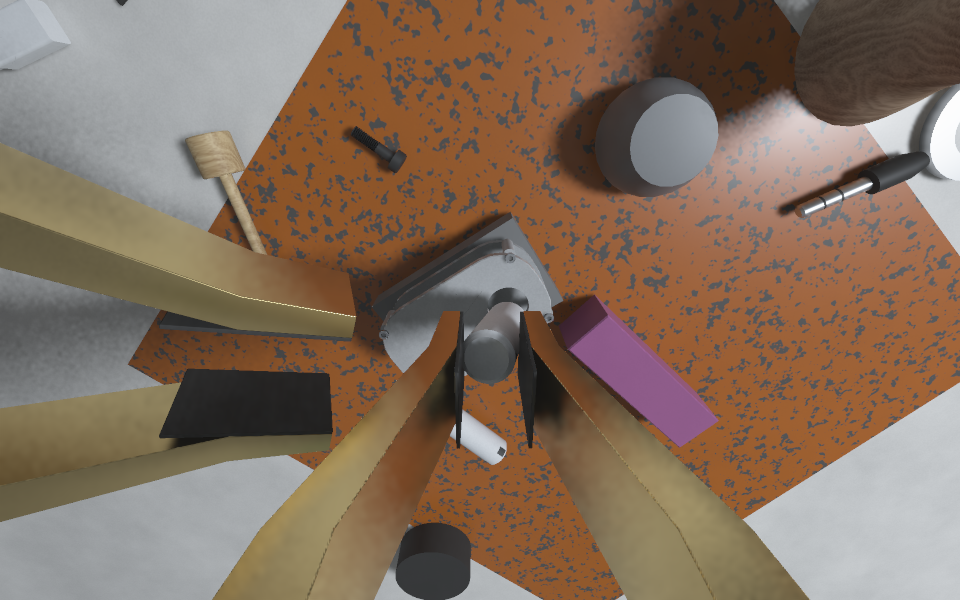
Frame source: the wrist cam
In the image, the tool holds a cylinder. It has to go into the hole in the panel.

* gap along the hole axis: 12.2 mm

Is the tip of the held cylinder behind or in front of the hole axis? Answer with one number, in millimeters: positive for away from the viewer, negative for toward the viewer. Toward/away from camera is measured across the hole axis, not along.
0.4

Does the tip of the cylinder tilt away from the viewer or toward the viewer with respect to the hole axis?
away
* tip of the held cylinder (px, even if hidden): (507, 321)
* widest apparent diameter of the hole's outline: 42 px
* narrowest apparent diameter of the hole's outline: 38 px
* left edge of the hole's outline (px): (487, 309)
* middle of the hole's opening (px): (508, 306)
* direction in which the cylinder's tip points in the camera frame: [0.19, -0.17, 0.97]

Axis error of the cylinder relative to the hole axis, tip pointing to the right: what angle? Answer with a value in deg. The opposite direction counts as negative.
8.8

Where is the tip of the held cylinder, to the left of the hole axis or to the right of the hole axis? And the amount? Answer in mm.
left, 1.0 mm
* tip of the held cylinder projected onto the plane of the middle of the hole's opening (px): (505, 308)
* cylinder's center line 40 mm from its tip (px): (490, 351)
